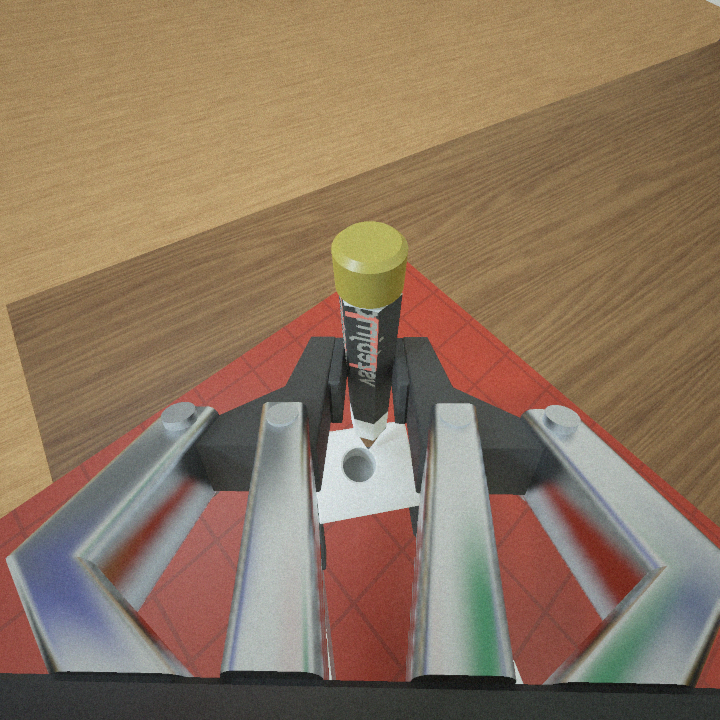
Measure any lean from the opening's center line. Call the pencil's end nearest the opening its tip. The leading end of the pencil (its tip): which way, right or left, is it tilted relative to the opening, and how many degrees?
Right, 4°

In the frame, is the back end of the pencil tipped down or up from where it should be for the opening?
up

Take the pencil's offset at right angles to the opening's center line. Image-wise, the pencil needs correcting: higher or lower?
Lower

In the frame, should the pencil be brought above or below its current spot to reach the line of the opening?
Below

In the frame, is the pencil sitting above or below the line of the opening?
Above

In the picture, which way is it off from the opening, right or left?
right
